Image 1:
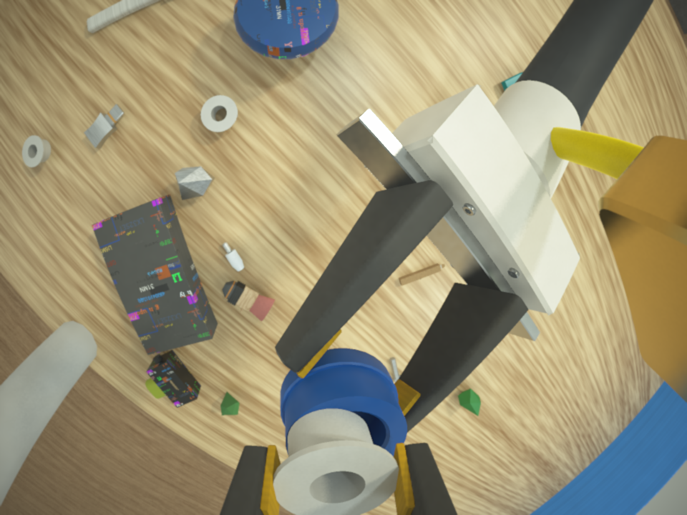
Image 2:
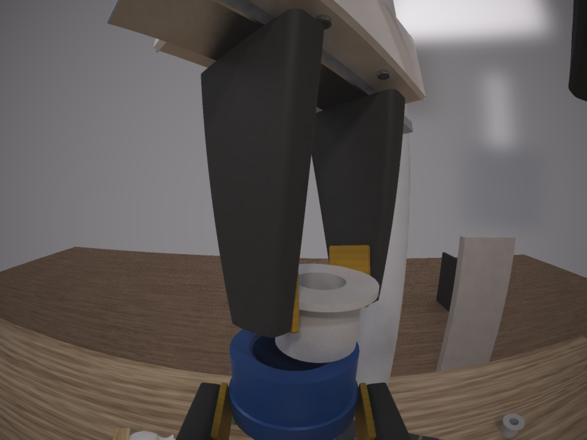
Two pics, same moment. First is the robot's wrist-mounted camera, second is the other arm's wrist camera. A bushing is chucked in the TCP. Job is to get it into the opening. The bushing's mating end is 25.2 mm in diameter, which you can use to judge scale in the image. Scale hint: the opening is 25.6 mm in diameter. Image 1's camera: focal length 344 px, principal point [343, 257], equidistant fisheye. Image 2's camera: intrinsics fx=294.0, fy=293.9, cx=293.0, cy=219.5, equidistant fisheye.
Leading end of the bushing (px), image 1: [328, 438]
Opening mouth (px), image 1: [347, 442]
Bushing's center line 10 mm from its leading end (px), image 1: [332, 461]
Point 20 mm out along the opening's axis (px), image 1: [359, 491]
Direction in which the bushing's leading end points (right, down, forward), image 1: [-0.15, -0.25, 0.96]
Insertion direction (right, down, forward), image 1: [-0.15, -0.28, 0.95]
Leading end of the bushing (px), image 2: [315, 339]
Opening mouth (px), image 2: [294, 345]
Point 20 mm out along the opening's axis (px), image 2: [295, 284]
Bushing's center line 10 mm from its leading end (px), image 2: [318, 311]
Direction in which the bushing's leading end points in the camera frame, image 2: [-0.04, 0.99, 0.14]
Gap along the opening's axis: 0.6 mm
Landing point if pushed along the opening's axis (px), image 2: [315, 341]
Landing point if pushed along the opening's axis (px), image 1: [328, 437]
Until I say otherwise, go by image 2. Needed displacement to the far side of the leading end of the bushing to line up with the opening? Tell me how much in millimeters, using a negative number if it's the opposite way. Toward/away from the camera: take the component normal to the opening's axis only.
-2.5
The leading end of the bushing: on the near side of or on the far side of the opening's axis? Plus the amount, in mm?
Far side, 2.5 mm
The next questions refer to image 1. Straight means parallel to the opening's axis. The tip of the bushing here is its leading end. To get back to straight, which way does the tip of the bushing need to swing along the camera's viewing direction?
Toward the camera
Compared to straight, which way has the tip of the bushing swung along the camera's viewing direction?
Away from the camera
